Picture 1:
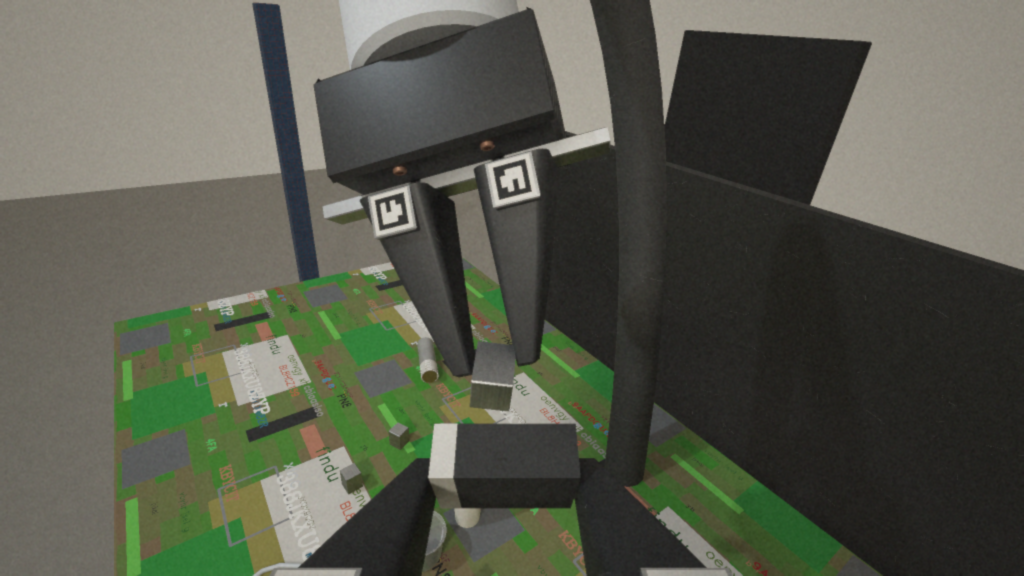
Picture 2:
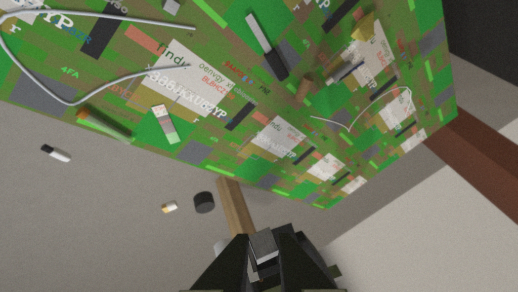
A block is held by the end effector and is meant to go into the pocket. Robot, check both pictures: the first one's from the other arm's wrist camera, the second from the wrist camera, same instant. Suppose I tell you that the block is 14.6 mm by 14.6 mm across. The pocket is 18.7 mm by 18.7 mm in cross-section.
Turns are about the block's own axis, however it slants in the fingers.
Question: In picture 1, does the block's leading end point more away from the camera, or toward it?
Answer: toward
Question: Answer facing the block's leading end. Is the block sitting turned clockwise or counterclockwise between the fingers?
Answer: clockwise
